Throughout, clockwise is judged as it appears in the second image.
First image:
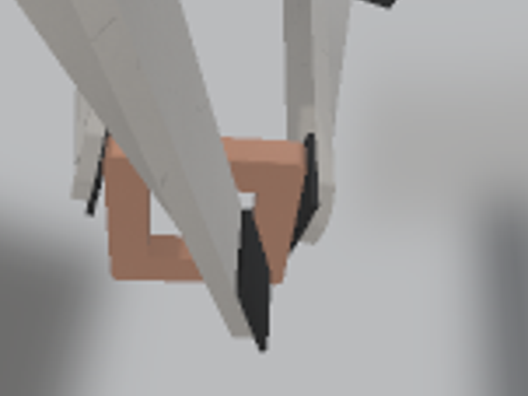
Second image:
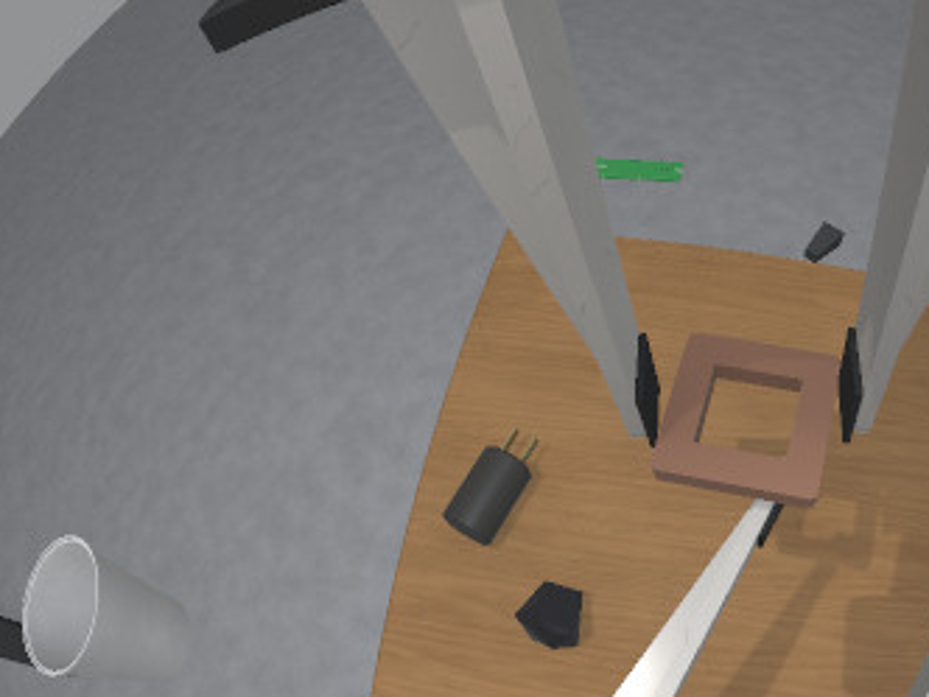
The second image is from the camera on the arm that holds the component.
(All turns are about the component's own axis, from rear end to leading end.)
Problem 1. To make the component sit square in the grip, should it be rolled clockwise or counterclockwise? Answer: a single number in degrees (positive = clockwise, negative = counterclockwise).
-13
